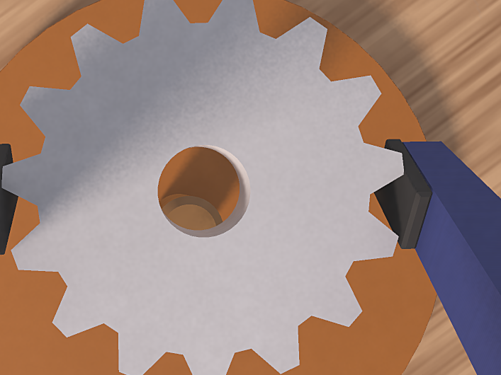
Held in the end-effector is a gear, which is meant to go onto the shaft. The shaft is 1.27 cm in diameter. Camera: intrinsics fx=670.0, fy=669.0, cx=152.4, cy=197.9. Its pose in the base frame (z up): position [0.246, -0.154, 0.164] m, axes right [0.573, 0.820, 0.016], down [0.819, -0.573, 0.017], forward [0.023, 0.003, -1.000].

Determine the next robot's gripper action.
Move the gear 7.7 mm down in the image. Then guide it straight on.

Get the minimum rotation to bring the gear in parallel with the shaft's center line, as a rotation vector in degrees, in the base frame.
[-1, -2, 0]

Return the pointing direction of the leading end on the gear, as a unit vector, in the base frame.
[-0.03, 0.02, -1.00]

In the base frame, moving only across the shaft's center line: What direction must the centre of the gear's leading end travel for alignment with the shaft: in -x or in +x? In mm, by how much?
6.2 mm +x
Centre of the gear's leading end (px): (197, 188)
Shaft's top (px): (189, 231)
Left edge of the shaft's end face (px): (162, 231)
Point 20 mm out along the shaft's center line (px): (198, 240)
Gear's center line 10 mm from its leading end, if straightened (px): (203, 188)
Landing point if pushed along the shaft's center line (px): (190, 188)
